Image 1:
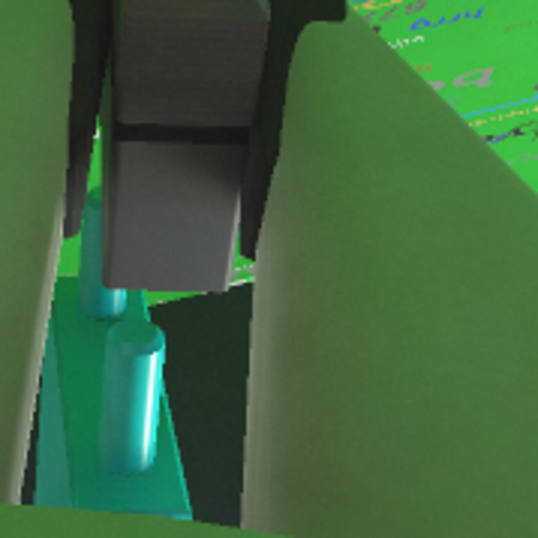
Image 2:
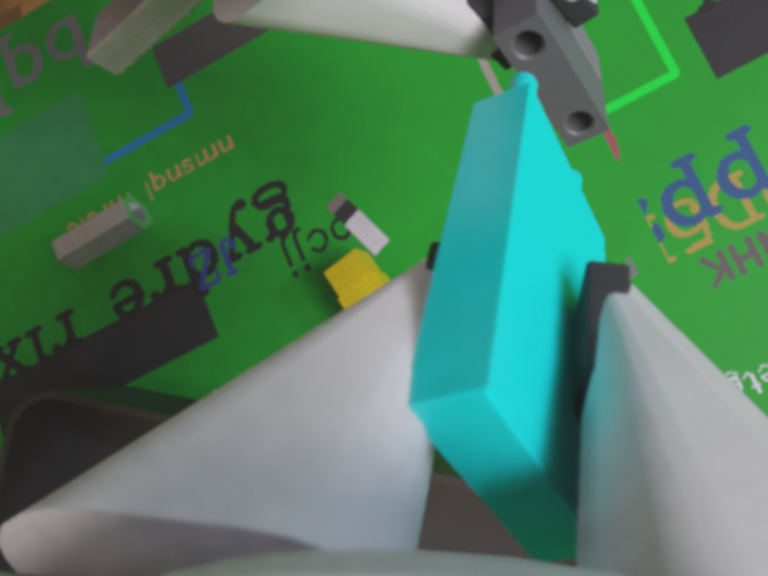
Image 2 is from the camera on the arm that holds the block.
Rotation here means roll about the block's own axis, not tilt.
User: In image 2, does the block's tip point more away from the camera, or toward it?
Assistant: Away

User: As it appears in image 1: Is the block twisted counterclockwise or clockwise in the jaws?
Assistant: Clockwise

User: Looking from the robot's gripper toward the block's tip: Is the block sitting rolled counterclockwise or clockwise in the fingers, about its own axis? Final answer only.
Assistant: Counterclockwise
